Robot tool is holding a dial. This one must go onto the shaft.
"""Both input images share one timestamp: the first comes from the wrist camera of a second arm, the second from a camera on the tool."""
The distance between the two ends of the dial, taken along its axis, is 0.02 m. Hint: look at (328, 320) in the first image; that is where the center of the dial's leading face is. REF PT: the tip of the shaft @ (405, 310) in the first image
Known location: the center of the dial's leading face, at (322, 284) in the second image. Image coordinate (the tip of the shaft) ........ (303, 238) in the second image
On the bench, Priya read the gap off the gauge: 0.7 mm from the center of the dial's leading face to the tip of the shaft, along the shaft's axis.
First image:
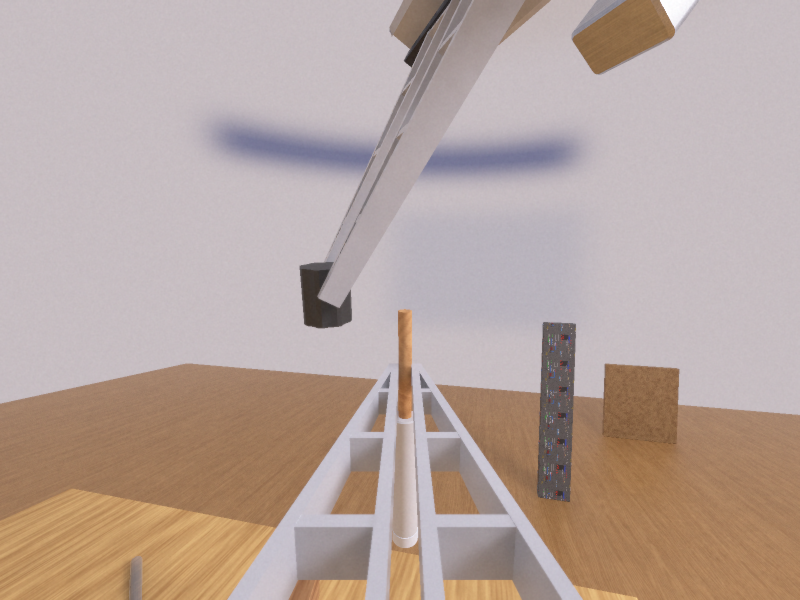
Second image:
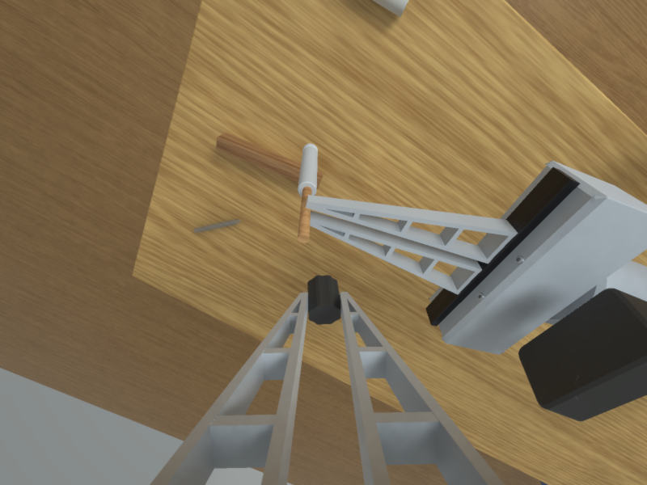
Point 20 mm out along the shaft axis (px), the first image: (405, 262)
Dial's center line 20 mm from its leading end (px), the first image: (324, 266)
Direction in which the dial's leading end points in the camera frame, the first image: [0.00, 0.97, 0.26]
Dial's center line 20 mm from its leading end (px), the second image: (325, 314)
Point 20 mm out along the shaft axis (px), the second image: (301, 267)
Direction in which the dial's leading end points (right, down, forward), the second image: [-0.08, -0.65, 0.75]
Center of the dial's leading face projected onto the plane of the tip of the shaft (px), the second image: (322, 283)
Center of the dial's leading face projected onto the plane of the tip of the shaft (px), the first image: (328, 322)
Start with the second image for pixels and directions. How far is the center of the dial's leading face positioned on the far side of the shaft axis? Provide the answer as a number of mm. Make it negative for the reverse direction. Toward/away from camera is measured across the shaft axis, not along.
32.2
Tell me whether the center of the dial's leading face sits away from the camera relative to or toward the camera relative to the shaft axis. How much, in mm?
Away, 32.2 mm
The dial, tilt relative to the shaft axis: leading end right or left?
Left
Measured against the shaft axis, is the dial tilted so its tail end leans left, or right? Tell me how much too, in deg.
Right, 4°
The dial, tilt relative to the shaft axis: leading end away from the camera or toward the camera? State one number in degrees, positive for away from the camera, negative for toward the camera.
-1
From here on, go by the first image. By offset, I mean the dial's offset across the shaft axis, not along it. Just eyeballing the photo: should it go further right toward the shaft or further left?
It should go further right.
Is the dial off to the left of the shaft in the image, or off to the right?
It's off to the left.
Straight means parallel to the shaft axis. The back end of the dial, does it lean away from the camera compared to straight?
No
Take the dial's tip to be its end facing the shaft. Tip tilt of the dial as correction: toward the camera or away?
As correction, the tip should be tilted 4° toward the camera.
